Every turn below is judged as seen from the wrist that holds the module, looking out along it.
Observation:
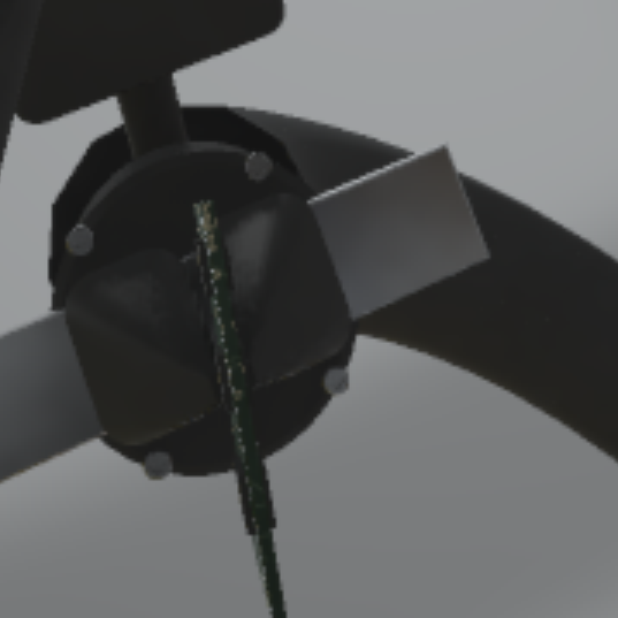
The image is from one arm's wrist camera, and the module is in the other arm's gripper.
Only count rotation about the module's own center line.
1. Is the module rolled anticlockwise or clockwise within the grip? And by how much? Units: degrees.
10° anticlockwise
